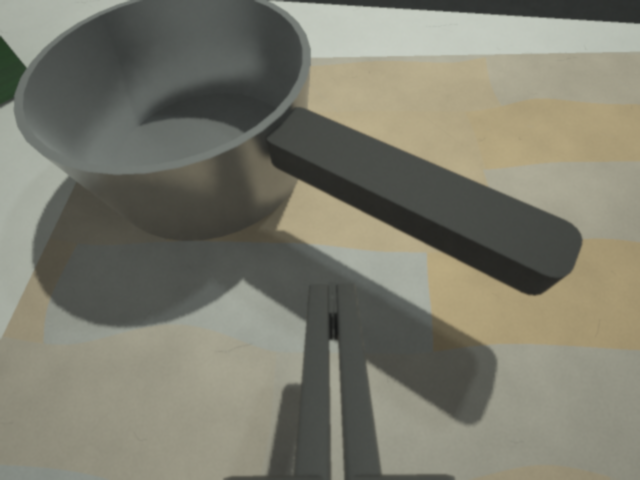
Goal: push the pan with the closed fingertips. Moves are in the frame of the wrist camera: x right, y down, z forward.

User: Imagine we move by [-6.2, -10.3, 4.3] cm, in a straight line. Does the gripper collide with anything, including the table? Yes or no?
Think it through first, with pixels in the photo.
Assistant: Path of the gripper's tip: [332, 294] to [193, 55]
Height above the table: 3.6 cm to 5.3 cm
After 5.5 cm, a finger hits the pan at [241, 162].
Answer: Yes

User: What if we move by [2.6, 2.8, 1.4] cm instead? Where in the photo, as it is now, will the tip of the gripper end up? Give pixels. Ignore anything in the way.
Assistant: [401, 363]

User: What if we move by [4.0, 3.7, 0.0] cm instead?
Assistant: [452, 405]

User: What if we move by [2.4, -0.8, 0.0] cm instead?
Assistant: [404, 271]

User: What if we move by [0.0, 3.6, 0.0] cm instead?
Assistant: [332, 401]

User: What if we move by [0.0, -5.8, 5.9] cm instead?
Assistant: [328, 161]
